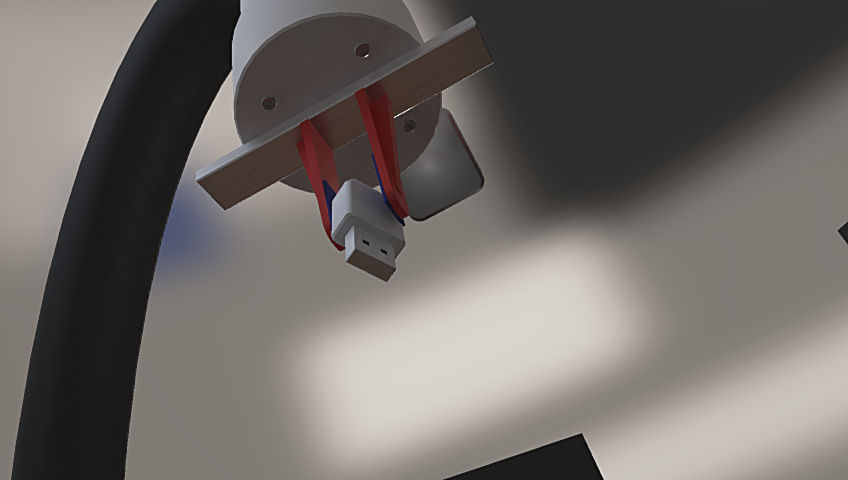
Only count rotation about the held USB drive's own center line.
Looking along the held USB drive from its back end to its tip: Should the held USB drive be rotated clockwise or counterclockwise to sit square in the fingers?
Counterclockwise
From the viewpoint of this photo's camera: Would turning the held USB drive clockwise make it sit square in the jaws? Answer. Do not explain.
Yes
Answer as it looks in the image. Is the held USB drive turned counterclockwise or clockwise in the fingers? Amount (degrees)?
Counterclockwise, 28 degrees
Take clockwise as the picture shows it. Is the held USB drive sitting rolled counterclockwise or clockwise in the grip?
Counterclockwise
